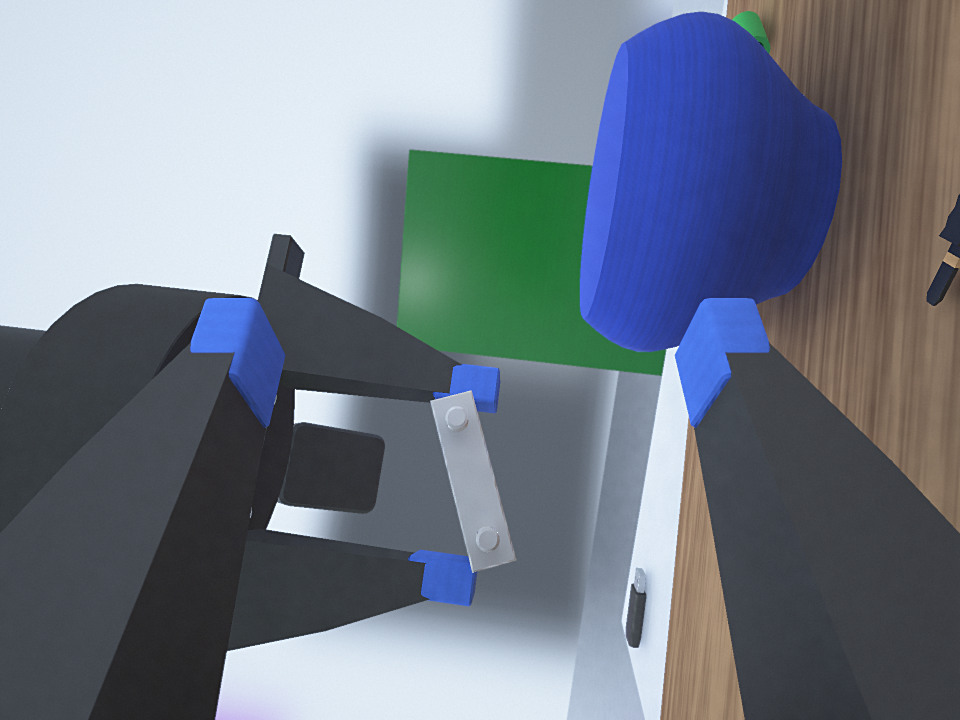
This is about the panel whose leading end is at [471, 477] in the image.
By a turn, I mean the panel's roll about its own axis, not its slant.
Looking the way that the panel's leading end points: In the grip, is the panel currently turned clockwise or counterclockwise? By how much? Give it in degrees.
22.0° clockwise

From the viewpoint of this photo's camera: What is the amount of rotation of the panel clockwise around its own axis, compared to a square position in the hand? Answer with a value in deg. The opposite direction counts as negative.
-22.0
